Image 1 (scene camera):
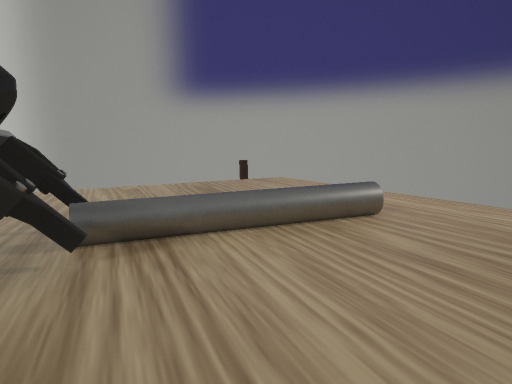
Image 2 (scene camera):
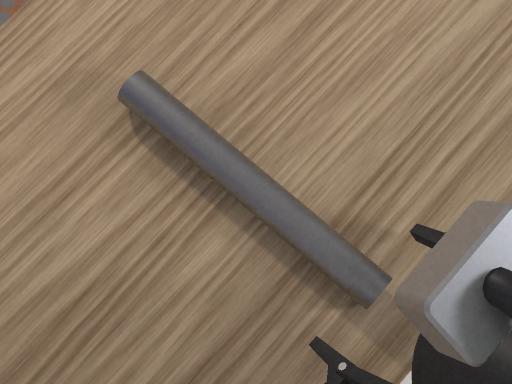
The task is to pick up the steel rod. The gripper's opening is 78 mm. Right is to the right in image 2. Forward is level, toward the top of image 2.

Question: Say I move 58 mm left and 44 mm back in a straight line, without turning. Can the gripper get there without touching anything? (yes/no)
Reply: no
